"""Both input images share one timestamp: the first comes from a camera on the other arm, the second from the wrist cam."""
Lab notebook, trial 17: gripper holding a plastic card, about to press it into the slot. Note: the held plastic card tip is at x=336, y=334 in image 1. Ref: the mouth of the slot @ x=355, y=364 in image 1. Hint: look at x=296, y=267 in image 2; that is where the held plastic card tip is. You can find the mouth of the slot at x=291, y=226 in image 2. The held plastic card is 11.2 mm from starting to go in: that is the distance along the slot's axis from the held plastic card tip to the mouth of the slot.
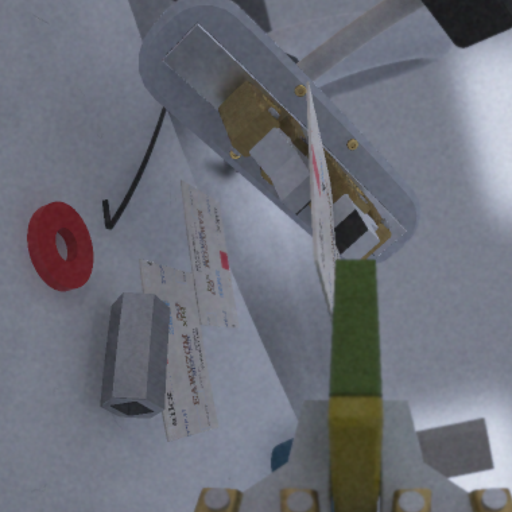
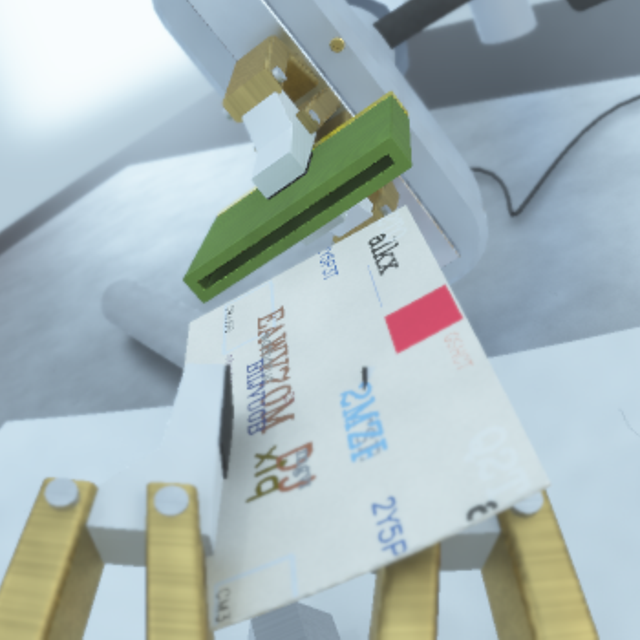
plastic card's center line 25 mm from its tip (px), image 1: x=330, y=263
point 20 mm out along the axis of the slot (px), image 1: x=355, y=309
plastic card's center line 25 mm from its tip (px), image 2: x=304, y=326
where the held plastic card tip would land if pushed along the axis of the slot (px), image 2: x=302, y=244
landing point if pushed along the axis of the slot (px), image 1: x=334, y=366

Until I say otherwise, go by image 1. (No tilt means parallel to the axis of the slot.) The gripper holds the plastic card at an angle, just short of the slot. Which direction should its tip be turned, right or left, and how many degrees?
Left, 5 degrees

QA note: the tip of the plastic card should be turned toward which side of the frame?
Left

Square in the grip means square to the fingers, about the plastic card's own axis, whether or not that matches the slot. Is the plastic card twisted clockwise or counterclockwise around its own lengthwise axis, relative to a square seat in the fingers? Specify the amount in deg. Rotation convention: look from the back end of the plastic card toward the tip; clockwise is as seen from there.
30 degrees counterclockwise

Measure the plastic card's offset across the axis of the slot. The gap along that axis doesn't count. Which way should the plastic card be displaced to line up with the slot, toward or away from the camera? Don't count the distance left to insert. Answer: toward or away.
toward

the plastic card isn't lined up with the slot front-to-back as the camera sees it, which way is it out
back, away from the camera

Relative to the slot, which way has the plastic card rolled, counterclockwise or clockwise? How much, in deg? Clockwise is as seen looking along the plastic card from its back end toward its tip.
8 degrees clockwise

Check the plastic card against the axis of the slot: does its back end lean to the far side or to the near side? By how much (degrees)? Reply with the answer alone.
10 degrees to the near side

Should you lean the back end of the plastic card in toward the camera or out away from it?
away
